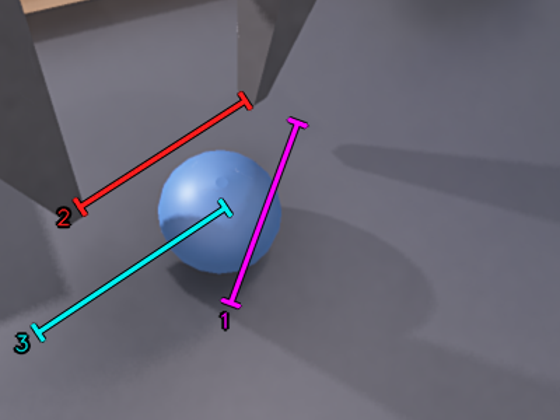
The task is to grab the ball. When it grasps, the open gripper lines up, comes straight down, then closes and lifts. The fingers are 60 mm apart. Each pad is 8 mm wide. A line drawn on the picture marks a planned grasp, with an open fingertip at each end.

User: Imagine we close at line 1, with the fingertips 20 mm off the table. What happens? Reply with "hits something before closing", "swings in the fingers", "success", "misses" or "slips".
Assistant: slips
